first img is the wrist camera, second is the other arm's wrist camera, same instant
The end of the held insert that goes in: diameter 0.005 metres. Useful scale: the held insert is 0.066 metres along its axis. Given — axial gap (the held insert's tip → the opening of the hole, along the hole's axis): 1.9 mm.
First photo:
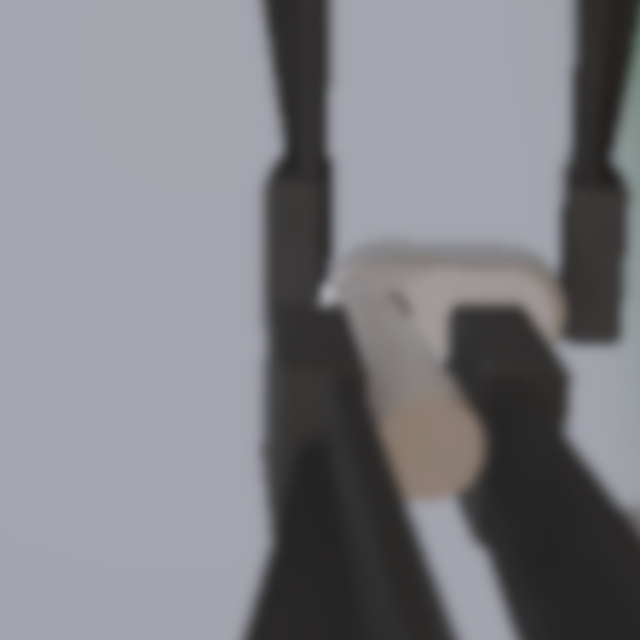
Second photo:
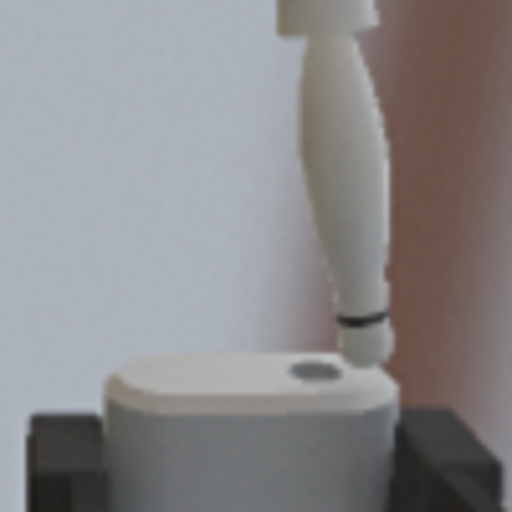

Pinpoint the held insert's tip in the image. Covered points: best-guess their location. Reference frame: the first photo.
(349, 295)
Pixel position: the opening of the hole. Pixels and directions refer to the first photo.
(389, 313)
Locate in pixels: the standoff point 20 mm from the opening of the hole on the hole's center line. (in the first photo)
(380, 341)
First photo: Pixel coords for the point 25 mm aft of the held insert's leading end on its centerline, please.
(372, 340)
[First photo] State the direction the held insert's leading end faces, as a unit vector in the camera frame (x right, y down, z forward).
[-0.01, -0.05, 1.00]
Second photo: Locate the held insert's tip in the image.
(366, 360)
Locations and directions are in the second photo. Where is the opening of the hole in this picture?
(315, 371)
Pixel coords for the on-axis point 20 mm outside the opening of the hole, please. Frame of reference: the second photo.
(326, 168)
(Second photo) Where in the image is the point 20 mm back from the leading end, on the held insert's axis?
(343, 154)
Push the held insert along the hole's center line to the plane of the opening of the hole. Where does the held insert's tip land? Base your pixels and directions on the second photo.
(365, 379)
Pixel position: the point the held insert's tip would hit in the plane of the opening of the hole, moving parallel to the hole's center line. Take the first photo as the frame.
(350, 293)
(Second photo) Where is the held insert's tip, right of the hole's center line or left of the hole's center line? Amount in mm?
4.9 mm right
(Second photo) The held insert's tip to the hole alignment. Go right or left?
left
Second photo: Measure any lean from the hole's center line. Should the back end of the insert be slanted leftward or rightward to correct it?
It should be slanted rightward.
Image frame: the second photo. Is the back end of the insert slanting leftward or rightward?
It slants leftward.
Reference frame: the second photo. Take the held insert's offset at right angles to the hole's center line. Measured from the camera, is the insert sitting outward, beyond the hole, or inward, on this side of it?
Inward
